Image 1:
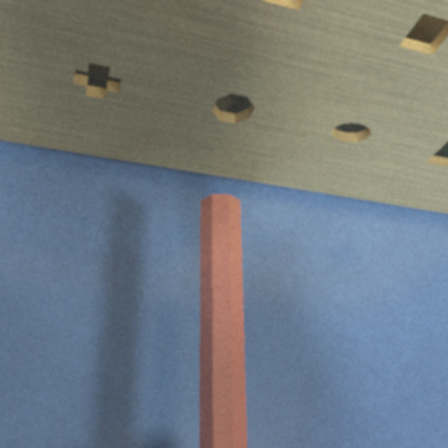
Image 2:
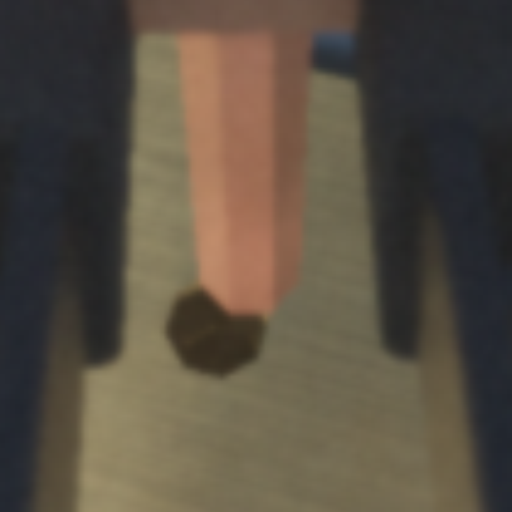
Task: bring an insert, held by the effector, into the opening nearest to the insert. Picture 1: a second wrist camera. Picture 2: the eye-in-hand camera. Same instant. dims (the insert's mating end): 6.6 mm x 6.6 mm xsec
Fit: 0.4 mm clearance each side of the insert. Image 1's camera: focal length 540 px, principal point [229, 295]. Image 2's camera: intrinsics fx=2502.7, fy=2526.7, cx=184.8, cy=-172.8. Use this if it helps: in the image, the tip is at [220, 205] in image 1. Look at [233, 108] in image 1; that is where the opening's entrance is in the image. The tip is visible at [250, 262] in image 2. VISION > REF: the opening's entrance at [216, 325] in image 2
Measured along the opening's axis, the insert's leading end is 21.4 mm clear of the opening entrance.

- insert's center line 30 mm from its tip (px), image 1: [222, 380]
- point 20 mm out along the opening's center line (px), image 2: [210, 252]
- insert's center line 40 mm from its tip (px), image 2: [245, 58]
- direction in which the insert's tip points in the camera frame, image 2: [0.03, 0.42, 0.91]
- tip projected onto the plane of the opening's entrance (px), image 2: [252, 340]
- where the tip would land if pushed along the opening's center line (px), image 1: [218, 104]

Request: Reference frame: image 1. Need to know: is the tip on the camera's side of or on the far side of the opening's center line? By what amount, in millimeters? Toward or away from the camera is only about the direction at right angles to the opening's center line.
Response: camera's side, 1.2 mm

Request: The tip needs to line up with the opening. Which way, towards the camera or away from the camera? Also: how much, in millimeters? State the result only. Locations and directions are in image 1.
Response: away, 1.2 mm

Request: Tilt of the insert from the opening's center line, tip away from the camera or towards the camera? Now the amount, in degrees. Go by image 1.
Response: 0 deg

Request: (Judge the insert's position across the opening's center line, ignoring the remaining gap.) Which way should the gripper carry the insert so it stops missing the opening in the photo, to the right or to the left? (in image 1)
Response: It should carry it to the right.

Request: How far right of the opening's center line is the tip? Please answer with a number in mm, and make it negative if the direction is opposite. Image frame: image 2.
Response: 2.7

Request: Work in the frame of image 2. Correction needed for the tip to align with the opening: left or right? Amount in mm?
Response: left, 2.7 mm
